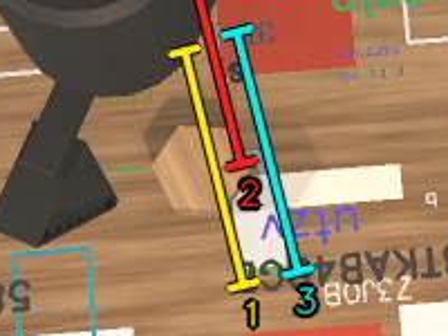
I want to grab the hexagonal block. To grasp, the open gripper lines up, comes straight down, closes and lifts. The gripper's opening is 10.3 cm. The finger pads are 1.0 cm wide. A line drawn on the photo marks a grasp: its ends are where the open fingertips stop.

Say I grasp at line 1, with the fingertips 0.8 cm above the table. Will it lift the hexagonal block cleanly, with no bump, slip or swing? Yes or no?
Yes
